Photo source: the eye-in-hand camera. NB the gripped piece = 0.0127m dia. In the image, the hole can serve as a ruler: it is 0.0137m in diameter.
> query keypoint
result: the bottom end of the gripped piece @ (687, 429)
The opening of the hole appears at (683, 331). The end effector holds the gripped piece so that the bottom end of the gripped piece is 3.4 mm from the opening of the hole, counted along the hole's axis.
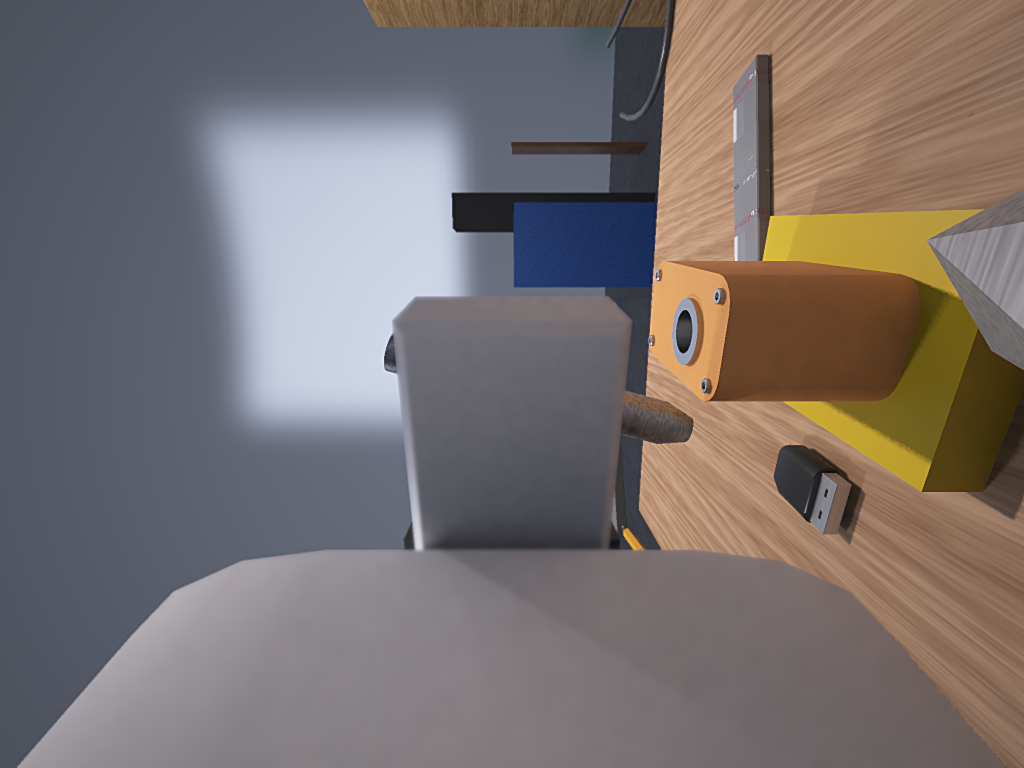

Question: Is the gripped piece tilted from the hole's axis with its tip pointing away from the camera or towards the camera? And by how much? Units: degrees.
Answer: towards, 3 degrees
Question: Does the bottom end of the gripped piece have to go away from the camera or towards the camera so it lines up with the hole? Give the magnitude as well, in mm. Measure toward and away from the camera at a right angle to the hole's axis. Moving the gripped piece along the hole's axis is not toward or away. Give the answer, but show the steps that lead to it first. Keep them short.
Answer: Tip at (687, 429), hole at (683, 331)
Gap along the axis ≈ 3.4 mm
Pushed straight in, it lands at (699, 429)
Its miss has a component of 16.4 px towards the camera
Scale that way ≈ 1.31 px/mm
Offset = 16.4 / 1.31 = 12.5 mm
Answer: away, 12.5 mm
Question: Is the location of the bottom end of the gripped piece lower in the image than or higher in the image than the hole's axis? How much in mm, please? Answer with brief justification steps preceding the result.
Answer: Tip at (687, 429), hole at (683, 331)
Gap along the axis ≈ 3.4 mm
Pushed straight in, it lands at (699, 429)
Its miss has a component of 97.8 px down in the image
Scale that way ≈ 3.31 px/mm
Offset = 97.8 / 3.31 = 29.5 mm
Answer: lower, 29.5 mm
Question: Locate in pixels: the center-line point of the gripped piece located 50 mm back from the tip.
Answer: (520, 384)
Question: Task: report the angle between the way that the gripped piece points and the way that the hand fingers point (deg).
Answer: 98 degrees
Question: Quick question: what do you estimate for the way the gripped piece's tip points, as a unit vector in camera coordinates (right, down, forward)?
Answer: [0.96, 0.26, -0.05]
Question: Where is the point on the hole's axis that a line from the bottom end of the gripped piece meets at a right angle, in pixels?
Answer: (672, 331)
